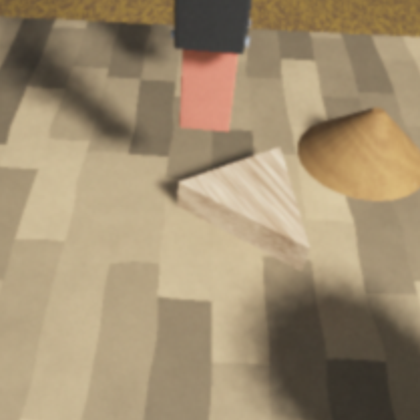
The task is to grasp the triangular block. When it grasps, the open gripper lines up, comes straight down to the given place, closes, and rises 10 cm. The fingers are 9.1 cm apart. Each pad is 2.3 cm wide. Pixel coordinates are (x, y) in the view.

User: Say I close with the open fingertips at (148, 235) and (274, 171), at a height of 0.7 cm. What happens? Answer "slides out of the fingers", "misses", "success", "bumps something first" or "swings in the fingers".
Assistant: bumps something first
